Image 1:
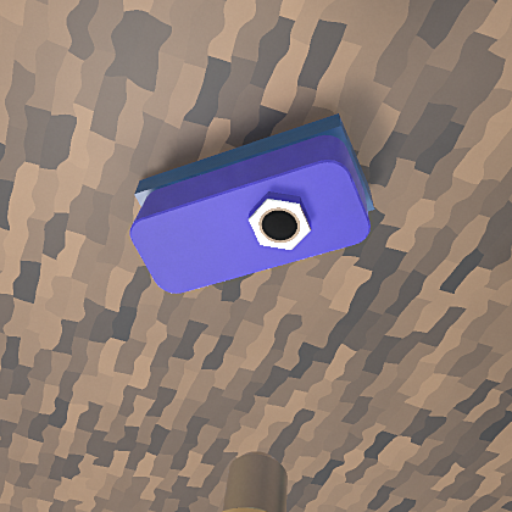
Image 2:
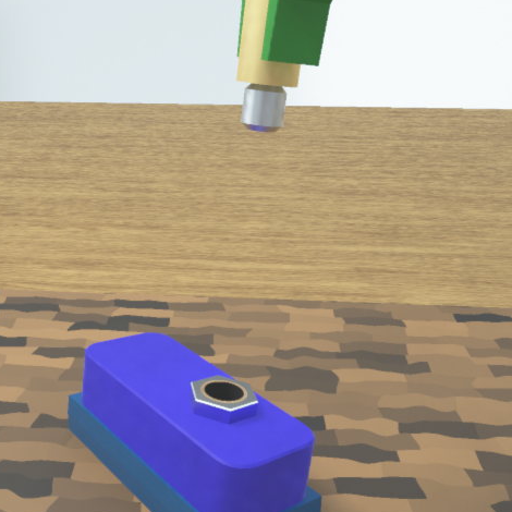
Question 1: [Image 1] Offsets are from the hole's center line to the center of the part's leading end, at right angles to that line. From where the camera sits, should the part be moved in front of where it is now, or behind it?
behind
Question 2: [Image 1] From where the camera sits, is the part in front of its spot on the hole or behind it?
in front
